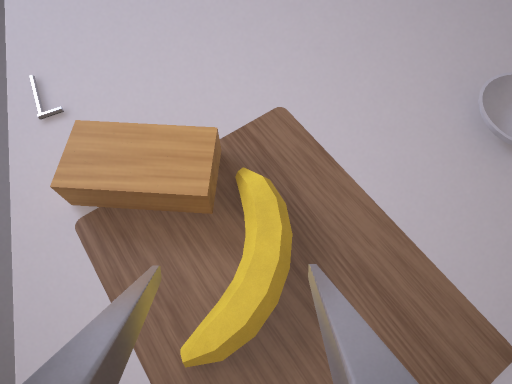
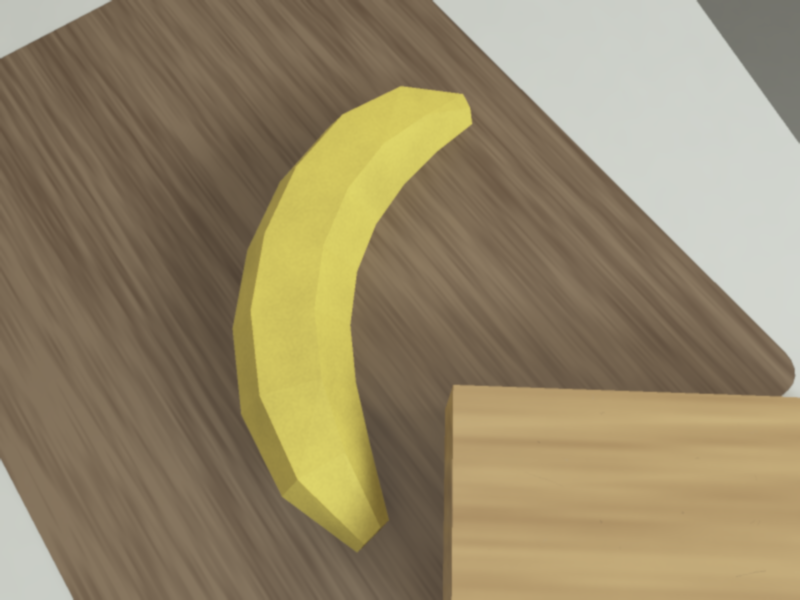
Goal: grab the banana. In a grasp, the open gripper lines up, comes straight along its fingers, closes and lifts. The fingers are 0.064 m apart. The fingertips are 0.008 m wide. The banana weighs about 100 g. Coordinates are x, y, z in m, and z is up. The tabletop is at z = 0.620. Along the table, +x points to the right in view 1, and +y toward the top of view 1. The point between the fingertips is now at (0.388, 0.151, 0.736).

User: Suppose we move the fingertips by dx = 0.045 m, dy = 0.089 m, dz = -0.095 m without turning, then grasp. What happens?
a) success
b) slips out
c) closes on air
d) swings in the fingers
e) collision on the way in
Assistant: e
